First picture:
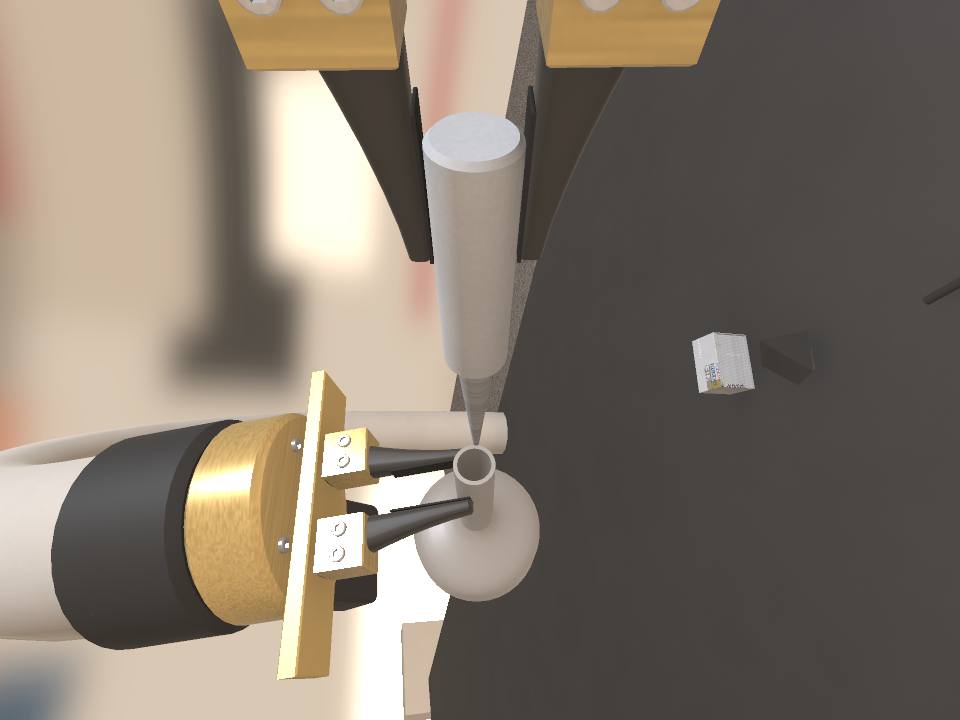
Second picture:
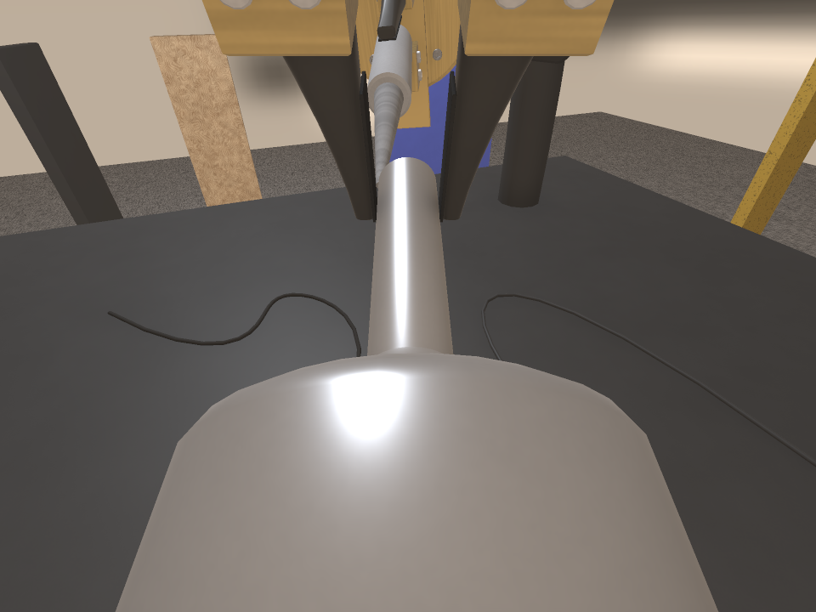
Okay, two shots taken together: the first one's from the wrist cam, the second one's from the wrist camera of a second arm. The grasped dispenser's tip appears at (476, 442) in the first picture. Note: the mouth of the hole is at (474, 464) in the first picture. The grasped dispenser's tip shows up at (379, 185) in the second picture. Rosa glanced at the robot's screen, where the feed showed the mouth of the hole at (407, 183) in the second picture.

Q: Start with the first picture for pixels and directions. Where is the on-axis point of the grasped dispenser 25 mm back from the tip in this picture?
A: (475, 407)
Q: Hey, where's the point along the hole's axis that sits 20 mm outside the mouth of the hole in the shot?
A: (473, 437)
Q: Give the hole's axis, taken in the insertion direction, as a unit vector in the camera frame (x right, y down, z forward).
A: [0.01, 0.59, 0.81]
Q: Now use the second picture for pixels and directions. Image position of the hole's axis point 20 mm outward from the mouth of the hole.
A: (406, 143)
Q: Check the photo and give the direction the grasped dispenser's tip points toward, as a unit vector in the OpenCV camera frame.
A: [-0.01, 0.77, -0.64]
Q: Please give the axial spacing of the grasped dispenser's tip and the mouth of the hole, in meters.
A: 0.002
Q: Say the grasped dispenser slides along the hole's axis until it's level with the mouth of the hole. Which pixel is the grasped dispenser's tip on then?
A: (379, 189)
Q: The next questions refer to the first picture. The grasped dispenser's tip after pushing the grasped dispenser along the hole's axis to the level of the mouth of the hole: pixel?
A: (476, 445)
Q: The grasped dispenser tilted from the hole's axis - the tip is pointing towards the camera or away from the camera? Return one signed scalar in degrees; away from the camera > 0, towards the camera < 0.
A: 1
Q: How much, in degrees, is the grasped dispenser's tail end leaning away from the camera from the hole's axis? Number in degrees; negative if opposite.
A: -1
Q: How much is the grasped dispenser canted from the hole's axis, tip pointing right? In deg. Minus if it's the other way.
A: -1
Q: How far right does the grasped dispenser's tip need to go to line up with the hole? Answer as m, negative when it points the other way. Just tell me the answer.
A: -0.001
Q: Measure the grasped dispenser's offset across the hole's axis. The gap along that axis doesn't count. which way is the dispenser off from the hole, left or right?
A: right
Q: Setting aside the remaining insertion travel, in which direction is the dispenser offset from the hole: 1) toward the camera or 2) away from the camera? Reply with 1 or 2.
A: 2
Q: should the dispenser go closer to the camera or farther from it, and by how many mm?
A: closer to the camera, 7 mm
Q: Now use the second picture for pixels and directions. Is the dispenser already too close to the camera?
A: No
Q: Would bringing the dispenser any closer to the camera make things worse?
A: No
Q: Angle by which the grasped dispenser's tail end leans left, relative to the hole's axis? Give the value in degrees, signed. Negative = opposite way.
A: -1
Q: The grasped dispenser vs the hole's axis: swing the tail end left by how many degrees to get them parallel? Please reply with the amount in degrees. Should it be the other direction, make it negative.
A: 1
